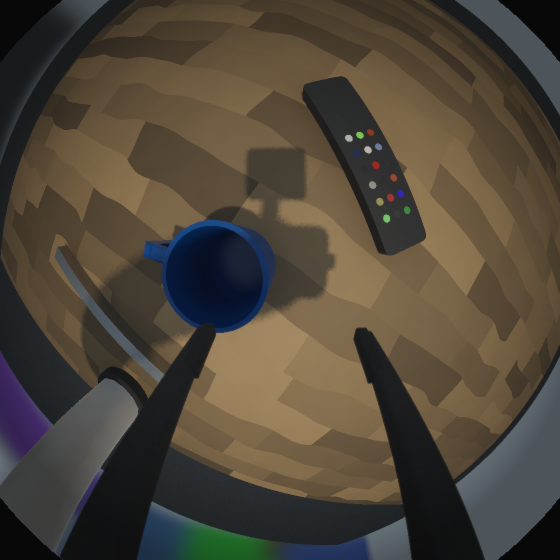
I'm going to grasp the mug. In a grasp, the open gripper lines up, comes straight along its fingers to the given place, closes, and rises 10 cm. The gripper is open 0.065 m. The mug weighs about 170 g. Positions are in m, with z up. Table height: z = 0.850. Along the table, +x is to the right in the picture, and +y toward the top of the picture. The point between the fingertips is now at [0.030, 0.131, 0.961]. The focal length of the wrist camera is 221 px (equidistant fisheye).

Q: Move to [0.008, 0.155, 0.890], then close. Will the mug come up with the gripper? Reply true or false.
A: true

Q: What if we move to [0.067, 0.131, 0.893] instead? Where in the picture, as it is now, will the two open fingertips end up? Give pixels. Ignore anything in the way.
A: [291, 294] and [373, 296]

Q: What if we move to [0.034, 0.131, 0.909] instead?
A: [244, 300] and [338, 302]

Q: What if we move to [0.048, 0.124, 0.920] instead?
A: [261, 316] and [360, 317]

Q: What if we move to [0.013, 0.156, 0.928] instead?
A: [202, 268] and [311, 270]

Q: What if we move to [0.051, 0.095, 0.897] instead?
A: [269, 341] and [351, 342]

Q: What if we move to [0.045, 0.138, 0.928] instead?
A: [255, 297] and [362, 300]

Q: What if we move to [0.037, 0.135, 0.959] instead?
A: [229, 321] and [366, 324]
